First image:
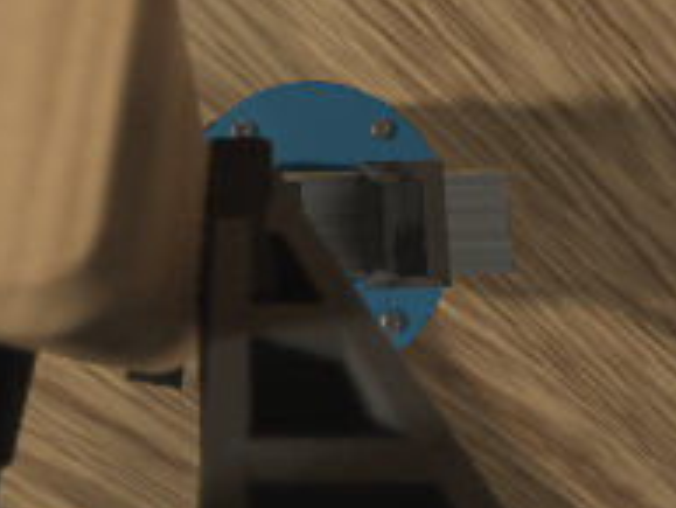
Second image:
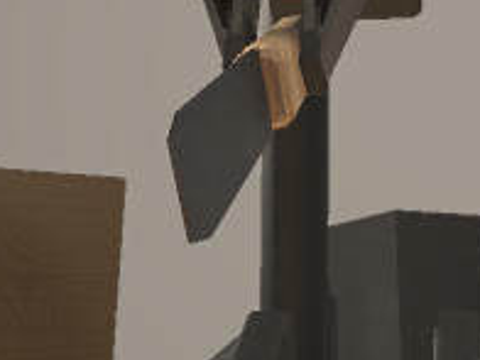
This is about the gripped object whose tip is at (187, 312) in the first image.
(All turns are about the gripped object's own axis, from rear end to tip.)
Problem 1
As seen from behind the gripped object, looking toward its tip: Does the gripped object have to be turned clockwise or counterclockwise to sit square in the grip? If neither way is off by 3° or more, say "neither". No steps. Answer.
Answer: counterclockwise
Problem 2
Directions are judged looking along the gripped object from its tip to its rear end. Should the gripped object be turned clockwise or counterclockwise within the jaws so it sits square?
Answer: clockwise
